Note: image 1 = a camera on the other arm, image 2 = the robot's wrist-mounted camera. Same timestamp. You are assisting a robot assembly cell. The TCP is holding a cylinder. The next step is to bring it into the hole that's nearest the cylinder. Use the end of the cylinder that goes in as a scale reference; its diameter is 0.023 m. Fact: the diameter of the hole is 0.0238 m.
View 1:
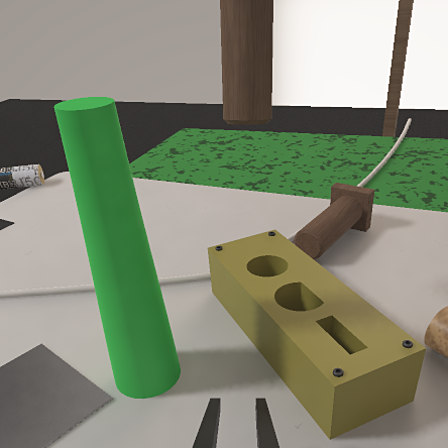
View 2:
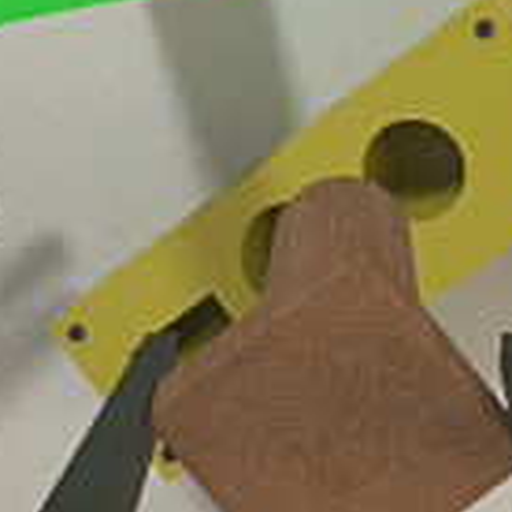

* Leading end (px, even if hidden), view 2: (343, 238)
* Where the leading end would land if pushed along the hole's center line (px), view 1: (253, 265)
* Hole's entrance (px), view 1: (267, 265)
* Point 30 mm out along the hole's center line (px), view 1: (266, 217)
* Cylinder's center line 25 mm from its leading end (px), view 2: (341, 288)
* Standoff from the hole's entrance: 7.8 cm
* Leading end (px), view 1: (247, 123)
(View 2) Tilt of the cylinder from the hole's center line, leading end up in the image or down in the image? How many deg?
0°
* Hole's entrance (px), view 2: (413, 170)
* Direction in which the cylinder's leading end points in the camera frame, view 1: [0.01, 0.90, 0.43]
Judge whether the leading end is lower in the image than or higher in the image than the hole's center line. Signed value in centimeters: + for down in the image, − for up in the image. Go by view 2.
-0.8
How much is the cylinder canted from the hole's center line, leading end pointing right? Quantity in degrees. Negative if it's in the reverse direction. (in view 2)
-11
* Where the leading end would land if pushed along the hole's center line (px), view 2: (410, 136)
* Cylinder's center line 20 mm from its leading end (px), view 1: (247, 76)
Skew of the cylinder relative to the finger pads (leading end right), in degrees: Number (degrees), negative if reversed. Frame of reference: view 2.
0
